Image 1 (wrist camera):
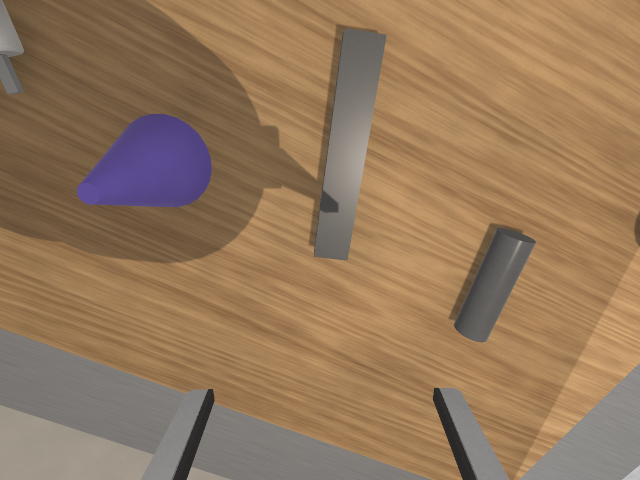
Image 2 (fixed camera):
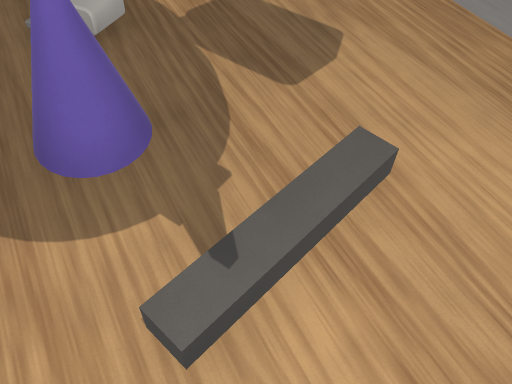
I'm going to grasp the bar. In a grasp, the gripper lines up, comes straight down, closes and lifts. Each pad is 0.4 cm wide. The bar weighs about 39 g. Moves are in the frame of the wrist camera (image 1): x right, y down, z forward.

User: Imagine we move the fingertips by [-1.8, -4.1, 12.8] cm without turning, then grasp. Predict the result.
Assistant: A finger hits the bar on the way in.
